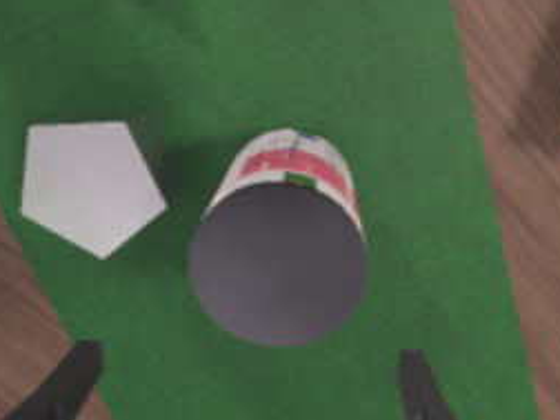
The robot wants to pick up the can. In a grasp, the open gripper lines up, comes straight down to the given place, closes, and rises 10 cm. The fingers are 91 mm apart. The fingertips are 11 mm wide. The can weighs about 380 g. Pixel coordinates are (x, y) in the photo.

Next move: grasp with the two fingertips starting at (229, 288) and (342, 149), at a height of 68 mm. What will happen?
It's held firmly, and lifts cleanly.
